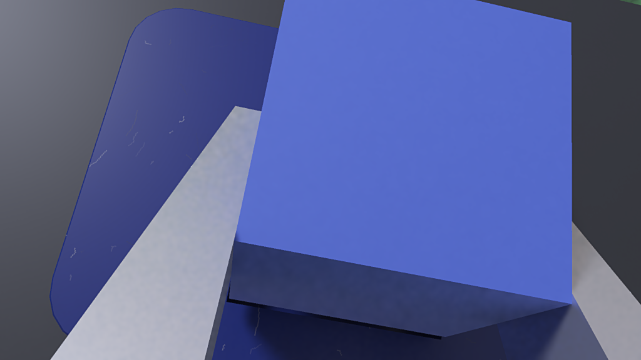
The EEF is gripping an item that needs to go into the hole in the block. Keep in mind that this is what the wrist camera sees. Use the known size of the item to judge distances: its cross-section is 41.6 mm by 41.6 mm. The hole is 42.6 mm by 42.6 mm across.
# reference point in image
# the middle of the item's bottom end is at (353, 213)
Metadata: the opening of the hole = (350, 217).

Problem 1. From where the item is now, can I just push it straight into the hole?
Yes. It's lined up and straight, so guide it straight in.
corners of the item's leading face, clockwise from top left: (269, 101), (459, 141), (445, 336), (229, 298)
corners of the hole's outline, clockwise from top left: (267, 106), (455, 145), (441, 339), (226, 301)
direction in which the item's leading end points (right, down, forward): [-0.16, 0.34, 0.93]
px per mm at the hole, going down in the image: 4.7
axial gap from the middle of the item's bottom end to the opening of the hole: 3.9 mm
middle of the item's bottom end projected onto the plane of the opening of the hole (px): (349, 219)
